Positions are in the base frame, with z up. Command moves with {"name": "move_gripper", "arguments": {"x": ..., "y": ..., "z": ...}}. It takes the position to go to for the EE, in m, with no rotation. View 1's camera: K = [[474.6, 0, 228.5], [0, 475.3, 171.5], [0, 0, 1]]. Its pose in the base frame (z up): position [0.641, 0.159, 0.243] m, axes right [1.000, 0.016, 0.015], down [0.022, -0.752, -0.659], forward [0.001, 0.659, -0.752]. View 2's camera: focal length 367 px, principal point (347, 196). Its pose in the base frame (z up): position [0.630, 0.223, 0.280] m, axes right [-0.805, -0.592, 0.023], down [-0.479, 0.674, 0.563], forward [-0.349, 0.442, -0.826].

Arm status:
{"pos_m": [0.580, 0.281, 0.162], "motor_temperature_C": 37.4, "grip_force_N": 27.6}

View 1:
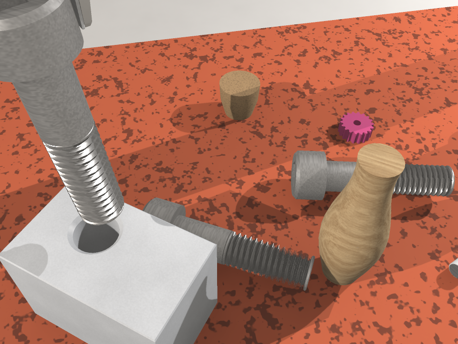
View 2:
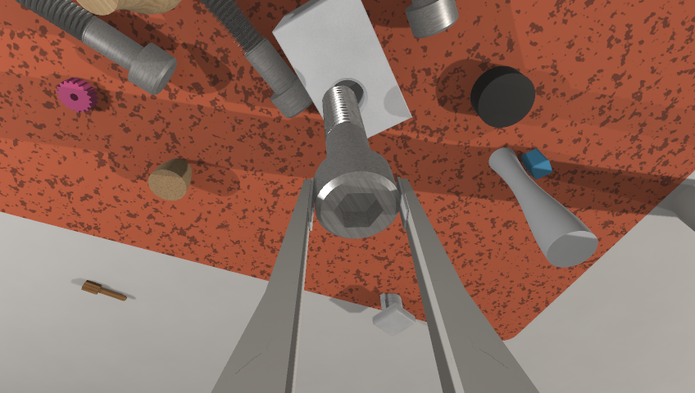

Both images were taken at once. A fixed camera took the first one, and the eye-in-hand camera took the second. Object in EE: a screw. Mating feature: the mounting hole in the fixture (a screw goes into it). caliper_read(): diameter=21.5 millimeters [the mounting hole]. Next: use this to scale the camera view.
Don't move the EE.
{"name": "move_gripper", "arguments": {"x": 0.580, "y": 0.281, "z": 0.162}}

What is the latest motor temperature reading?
37.4 C
